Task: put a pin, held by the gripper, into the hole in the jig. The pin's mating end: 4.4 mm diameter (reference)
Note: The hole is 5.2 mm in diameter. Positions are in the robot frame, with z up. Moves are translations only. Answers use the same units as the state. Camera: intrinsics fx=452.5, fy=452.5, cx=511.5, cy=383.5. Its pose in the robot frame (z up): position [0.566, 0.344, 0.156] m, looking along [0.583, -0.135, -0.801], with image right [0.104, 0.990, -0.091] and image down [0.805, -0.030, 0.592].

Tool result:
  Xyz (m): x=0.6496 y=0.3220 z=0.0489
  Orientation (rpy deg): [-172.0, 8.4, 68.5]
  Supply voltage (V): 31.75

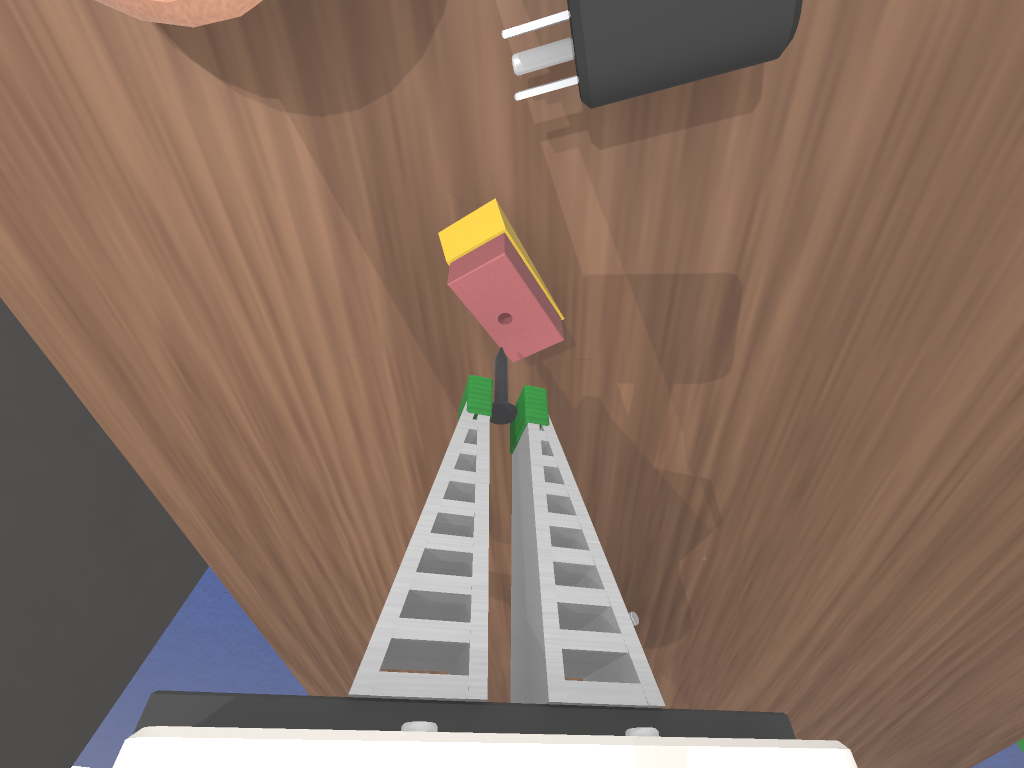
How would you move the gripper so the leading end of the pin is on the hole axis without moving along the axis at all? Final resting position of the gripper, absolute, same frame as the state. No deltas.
x=0.6443 y=0.3240 z=0.0497
